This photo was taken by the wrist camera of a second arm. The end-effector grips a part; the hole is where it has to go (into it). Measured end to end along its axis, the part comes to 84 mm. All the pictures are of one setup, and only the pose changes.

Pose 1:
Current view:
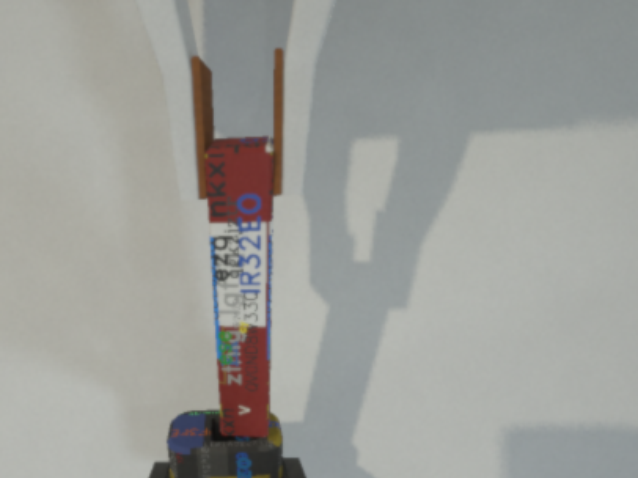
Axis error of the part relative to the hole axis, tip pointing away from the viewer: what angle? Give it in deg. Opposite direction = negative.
8

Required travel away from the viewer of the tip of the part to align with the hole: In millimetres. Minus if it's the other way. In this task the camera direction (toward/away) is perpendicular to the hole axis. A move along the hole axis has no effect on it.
0.6

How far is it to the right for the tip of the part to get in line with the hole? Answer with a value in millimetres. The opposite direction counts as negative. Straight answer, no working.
-4.0

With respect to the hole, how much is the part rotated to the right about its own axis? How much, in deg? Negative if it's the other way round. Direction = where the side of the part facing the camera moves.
-6

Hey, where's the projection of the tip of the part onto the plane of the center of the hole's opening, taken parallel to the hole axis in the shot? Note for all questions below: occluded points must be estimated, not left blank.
(246, 429)

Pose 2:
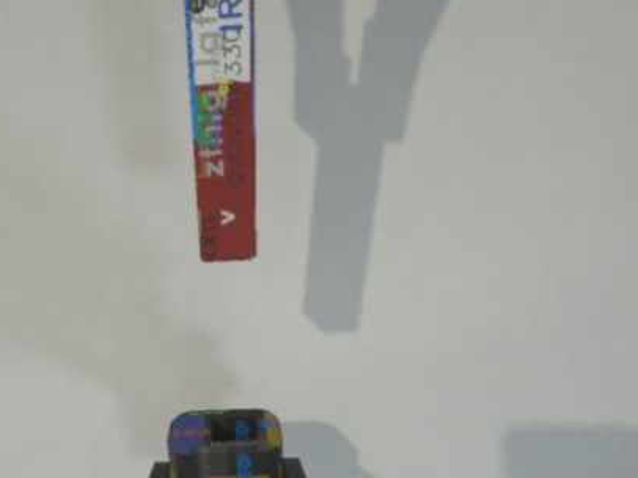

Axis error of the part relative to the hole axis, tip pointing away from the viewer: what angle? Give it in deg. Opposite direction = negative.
0

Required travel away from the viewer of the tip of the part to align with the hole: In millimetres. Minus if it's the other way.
0.0

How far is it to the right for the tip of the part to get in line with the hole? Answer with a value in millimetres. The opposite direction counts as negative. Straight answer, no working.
0.0

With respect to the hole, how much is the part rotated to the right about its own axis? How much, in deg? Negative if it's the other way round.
0

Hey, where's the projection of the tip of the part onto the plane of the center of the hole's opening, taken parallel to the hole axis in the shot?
(234, 428)

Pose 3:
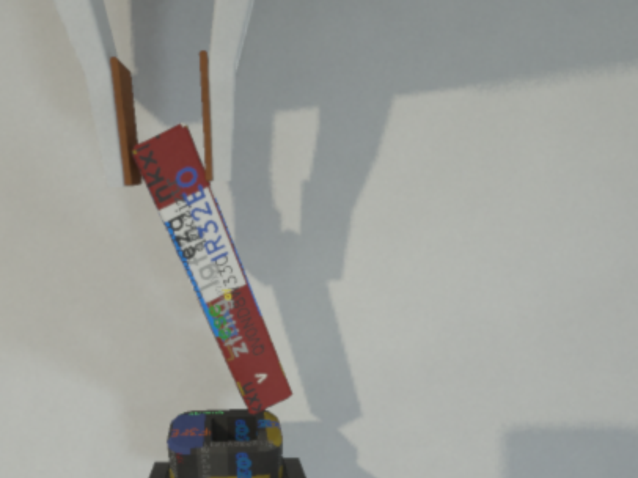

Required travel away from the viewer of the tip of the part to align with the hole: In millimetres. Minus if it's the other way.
-4.9

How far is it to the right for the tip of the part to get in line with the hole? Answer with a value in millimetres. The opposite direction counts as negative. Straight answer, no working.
-11.3

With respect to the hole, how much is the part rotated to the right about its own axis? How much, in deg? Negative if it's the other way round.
11

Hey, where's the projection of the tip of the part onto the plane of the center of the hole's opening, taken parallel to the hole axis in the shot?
(267, 420)

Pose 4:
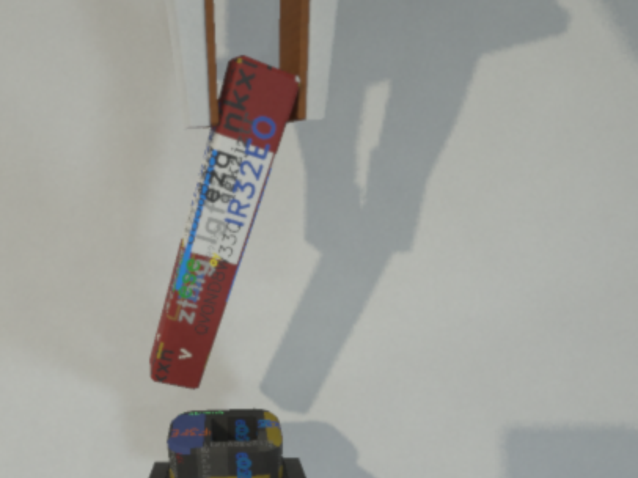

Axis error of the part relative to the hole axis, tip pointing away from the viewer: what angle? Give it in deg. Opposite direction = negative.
3

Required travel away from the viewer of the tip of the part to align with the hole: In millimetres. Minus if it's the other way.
0.5

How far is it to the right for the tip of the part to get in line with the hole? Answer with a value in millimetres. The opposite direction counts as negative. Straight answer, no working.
19.0

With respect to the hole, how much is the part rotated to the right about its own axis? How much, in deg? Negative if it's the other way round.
10

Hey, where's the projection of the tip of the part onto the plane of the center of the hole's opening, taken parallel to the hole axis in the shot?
(178, 433)

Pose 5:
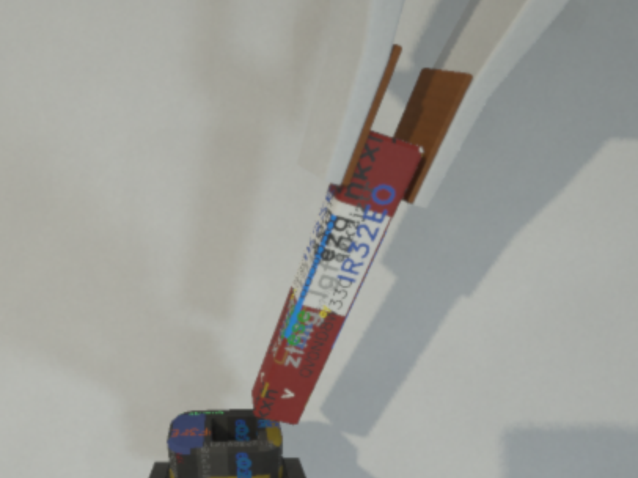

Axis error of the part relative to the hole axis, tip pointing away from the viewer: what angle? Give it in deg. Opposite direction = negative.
5

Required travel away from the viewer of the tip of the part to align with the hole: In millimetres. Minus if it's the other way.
-3.3

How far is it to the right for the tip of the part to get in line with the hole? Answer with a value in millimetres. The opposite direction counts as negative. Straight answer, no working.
-13.3

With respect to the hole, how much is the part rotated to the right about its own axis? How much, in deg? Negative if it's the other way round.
2

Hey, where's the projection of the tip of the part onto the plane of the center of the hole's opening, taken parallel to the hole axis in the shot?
(273, 423)

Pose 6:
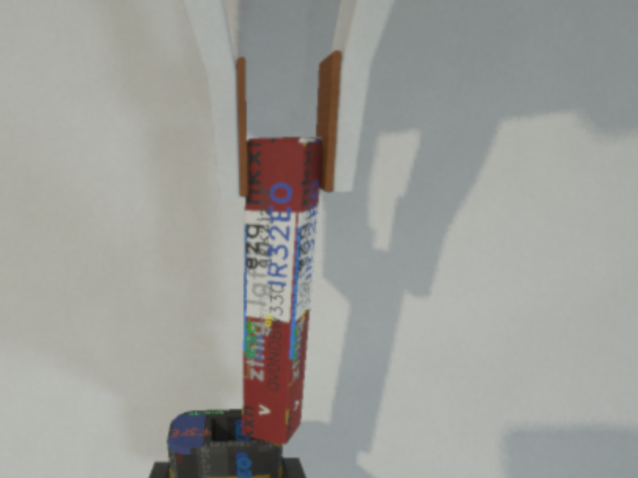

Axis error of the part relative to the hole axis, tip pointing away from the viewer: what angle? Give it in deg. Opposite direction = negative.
0

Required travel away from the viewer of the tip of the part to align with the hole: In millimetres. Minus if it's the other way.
4.4

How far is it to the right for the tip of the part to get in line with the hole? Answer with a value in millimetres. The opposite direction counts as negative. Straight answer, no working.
-12.5

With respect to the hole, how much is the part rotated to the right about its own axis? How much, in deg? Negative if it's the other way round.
-26

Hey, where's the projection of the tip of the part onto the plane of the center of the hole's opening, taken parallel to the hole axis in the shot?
(271, 435)

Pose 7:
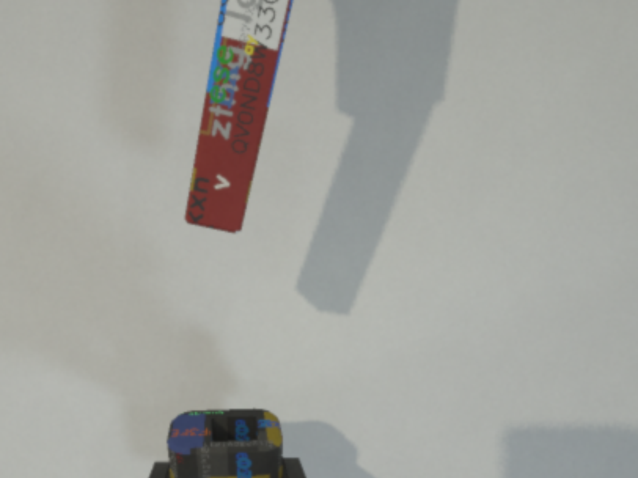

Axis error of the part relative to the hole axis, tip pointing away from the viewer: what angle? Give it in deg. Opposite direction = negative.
1

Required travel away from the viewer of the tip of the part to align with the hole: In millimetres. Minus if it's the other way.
-0.5

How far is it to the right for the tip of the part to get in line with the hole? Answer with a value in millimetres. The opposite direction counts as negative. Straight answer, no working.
4.2

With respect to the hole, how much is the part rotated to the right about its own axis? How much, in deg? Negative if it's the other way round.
2

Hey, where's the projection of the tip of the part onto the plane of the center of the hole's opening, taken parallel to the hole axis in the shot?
(221, 428)

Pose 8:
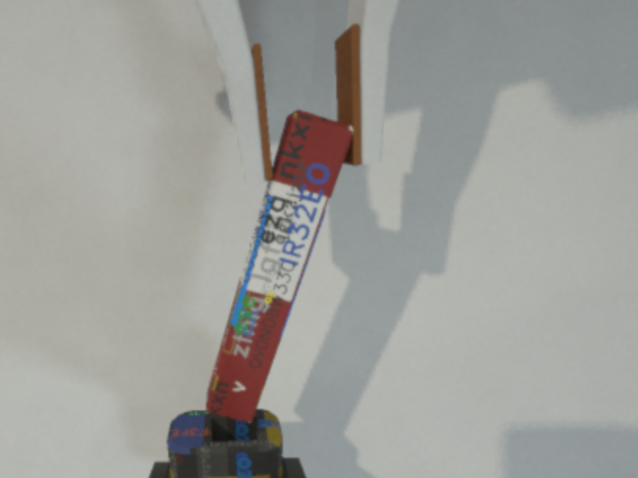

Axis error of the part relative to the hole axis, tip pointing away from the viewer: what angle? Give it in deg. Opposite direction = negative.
-1

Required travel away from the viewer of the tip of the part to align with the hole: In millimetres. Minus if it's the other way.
2.1

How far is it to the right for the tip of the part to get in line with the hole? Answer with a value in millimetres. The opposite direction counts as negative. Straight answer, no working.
1.7

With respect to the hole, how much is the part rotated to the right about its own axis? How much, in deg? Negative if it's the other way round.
0

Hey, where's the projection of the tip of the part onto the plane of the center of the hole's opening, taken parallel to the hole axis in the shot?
(229, 431)
